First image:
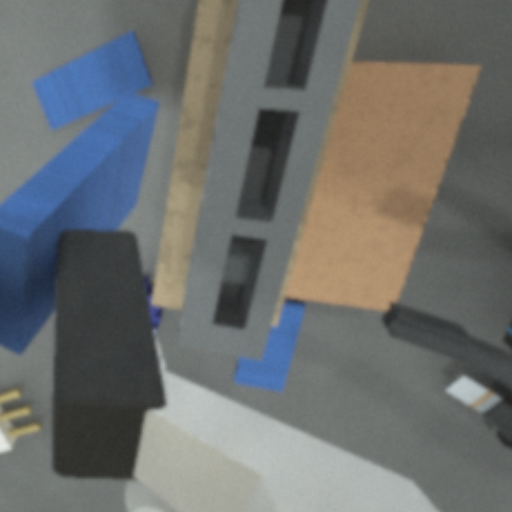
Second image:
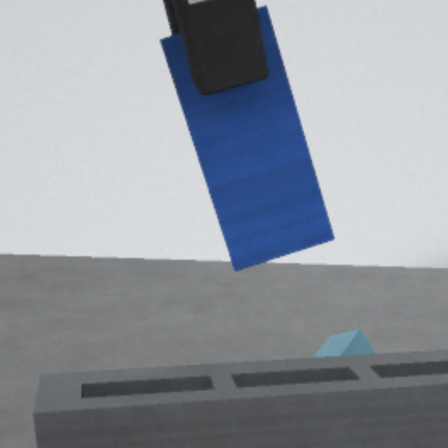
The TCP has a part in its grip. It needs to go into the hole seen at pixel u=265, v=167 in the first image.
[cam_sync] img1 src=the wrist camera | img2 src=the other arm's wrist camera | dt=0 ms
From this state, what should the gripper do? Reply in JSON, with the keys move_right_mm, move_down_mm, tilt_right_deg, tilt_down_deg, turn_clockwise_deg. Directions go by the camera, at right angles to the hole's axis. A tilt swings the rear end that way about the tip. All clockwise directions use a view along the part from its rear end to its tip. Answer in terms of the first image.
{"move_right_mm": 26.1, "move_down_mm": 4.9, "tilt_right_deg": 13, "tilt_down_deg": -15, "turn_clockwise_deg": -8}
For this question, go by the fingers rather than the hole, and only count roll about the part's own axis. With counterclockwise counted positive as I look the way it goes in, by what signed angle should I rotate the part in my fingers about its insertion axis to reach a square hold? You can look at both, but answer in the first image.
5°
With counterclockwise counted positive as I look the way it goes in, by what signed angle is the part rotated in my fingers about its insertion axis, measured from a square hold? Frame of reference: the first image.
-5°
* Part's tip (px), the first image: [132, 152]
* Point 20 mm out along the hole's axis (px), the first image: [275, 189]
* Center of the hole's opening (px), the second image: [295, 376]
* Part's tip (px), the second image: [284, 255]
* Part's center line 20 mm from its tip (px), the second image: [254, 160]
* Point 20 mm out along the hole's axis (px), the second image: [296, 270]
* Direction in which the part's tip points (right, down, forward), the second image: [0.30, 0.93, 0.23]
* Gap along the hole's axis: 18 mm
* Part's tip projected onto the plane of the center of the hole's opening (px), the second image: [283, 337]
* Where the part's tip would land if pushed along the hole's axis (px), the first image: [143, 138]
